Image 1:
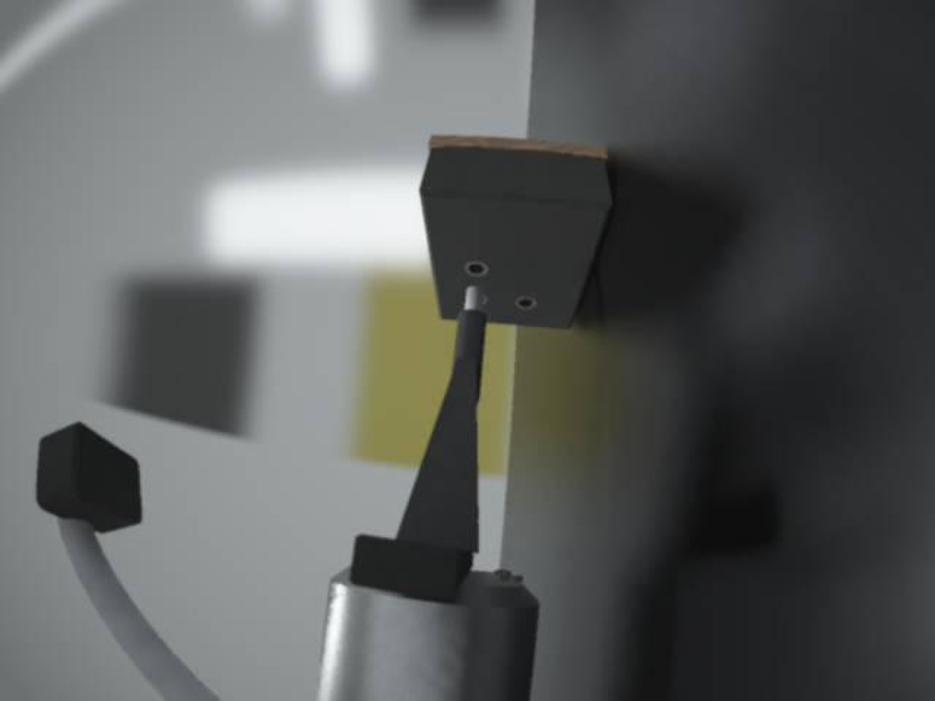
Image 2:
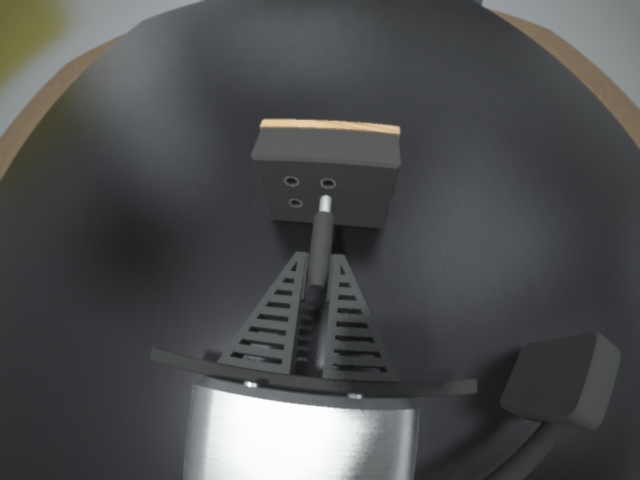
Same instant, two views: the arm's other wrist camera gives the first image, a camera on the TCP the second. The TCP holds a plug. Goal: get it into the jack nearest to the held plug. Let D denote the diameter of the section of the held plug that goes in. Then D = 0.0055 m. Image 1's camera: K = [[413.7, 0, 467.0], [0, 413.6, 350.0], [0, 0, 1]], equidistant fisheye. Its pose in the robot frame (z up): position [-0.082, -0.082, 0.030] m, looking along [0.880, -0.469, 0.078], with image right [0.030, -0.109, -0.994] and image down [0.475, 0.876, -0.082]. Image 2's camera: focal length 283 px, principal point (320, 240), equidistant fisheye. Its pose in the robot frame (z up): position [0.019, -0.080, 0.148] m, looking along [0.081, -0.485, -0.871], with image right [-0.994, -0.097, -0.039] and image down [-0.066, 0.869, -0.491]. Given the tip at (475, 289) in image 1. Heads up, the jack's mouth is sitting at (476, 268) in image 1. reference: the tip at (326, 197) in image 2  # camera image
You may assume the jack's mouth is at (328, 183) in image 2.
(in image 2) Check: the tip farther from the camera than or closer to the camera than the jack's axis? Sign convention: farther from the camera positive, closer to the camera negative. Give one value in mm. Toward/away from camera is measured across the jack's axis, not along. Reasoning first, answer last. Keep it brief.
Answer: Image 2: tip at (326, 197), jack at (328, 183)
Image 1: tip at (475, 289), jack at (476, 268)
Let g be the gap along the axis, d the offset away from image 2's camera, and s the offset to the right in image 2
s ≈ 0.0 mm
In image 2 it looks 7.0 mm out along the axis: 0.76 g + 0.65 d = 7.0
In image 1 it looks 0.5 mm across the axis (right is positive): 1.0 d + 0.01 s = 0.5
Solving: g = 8.8 mm, d = 0.5 mm
Answer: 0.5
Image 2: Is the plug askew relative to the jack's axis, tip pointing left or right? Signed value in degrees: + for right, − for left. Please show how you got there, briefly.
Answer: Tip at (326, 197)
30 mm back along its center line: (320, 253)
If it were straight, that would be at (318, 253)
The difference has a component of 1.8 px right
At about 2.33 px/mm, that's 1.8 / 2.33 = 0.8 mm
Its back end leans asin(0.8 / 30) = 2° that way, so its tip points left
Answer: -2
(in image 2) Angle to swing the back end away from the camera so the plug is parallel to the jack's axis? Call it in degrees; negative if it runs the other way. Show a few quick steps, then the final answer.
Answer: If it were straight, the plug would be seen about 52° from end-on
It's seen about 53° from end-on
Its back end leans 53 - 52 = 1° farther from the camera, so its tip points closer to the camera
Answer: -1
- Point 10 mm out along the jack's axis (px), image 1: (473, 292)
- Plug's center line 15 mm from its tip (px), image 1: (471, 327)
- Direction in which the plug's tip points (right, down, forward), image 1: [0.09, -0.88, 0.47]
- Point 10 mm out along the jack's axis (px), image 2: (325, 199)
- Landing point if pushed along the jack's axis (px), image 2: (327, 184)
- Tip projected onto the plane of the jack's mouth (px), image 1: (477, 269)
